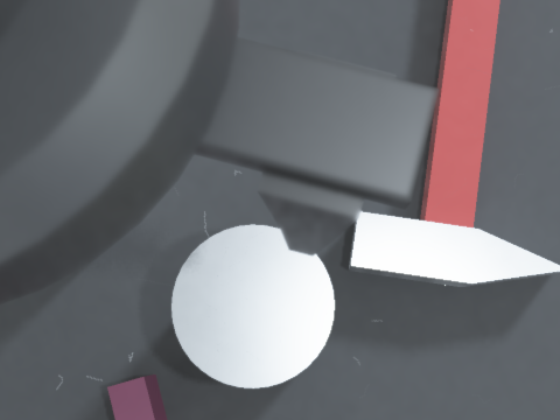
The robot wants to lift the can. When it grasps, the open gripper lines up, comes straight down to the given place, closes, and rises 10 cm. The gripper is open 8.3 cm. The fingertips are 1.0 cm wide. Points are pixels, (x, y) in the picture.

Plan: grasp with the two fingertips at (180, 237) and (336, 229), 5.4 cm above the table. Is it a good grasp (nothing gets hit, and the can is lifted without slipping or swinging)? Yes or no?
No
